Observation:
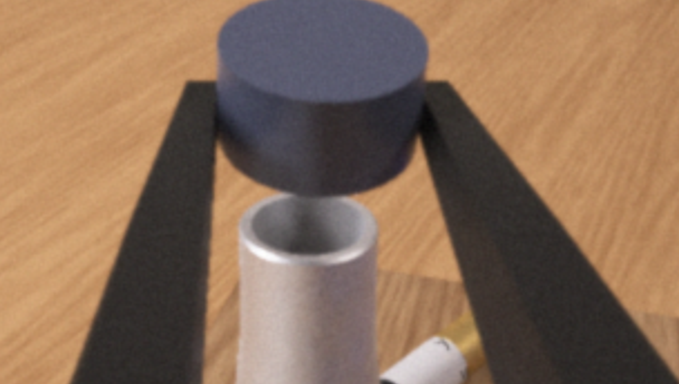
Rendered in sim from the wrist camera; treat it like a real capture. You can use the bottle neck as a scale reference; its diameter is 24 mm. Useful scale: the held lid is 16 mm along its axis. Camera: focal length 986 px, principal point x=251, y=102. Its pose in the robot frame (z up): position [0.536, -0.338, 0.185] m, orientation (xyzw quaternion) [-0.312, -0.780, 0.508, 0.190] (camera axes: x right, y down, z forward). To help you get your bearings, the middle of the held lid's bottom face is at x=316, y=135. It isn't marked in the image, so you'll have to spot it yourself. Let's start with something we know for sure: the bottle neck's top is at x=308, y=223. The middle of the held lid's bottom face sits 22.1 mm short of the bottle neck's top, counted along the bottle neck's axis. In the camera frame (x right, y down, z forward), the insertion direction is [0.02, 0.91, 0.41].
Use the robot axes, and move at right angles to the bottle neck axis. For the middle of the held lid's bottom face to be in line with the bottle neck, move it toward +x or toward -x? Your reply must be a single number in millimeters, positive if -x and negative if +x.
+6.9
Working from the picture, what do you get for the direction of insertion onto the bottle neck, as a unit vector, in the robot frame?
[0.00, 0.00, -1.00]
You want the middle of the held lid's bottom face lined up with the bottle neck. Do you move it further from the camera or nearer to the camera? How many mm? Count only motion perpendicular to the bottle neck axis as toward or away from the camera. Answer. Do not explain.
10.7 mm further
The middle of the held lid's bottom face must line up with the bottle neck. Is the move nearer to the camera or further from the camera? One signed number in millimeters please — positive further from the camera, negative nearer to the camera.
+10.7
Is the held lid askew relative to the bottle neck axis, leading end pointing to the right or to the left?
left
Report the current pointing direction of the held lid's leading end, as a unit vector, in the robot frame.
[-0.10, -0.15, -0.98]
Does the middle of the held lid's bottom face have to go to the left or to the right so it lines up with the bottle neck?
left
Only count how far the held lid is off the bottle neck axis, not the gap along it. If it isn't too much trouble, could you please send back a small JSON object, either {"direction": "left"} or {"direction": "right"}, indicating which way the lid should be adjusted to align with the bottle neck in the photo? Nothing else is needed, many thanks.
{"direction": "left"}
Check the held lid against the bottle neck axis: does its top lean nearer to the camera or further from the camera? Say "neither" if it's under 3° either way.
nearer
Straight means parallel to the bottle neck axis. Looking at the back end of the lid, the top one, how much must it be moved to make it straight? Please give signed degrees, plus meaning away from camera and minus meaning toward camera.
+10°
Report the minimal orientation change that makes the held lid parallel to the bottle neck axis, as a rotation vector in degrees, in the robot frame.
[9, -6, 0]
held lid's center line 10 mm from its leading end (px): x=320, y=80
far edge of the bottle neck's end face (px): x=308, y=190
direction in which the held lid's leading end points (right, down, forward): [-0.01, 0.82, 0.57]
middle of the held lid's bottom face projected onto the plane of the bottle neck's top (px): x=316, y=258
